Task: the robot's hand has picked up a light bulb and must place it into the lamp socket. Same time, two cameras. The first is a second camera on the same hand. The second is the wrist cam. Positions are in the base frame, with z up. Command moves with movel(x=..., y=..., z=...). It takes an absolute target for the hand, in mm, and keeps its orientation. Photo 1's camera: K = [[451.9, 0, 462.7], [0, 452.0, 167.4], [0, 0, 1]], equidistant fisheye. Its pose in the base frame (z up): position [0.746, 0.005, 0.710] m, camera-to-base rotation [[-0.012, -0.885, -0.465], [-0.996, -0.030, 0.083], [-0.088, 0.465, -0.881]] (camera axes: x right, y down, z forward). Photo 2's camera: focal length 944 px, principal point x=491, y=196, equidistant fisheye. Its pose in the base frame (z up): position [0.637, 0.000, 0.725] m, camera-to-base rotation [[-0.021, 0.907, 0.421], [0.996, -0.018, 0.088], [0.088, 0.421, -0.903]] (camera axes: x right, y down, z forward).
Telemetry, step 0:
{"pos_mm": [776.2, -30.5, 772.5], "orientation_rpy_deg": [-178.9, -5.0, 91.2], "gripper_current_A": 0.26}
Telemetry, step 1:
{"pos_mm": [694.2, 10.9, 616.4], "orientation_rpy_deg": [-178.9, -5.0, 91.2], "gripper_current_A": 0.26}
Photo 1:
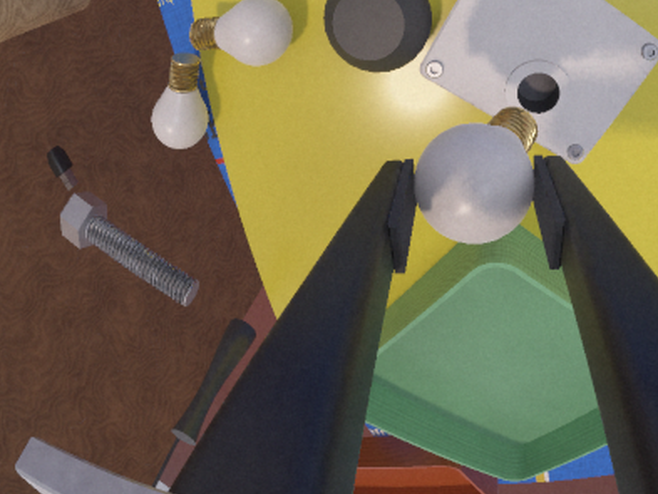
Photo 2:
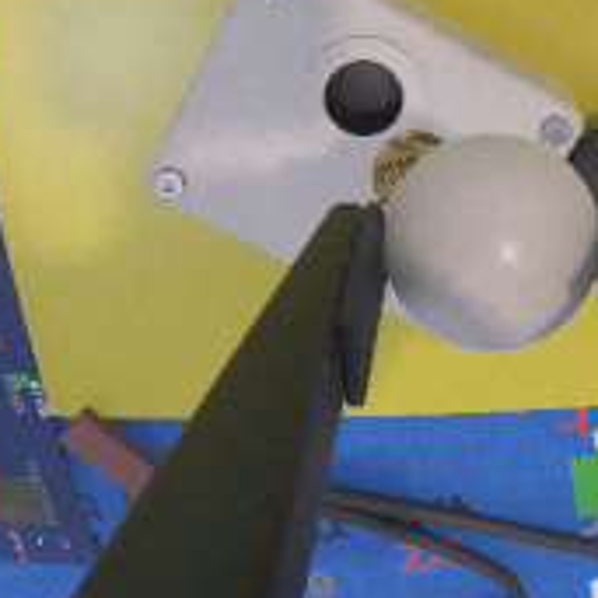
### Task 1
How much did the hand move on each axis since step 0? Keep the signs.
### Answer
[-82.0, 41.4, -156.1]

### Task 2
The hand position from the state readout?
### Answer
[694.2, 10.9, 616.4]

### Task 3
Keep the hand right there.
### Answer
movel(x=694.2, y=10.9, z=616.4)
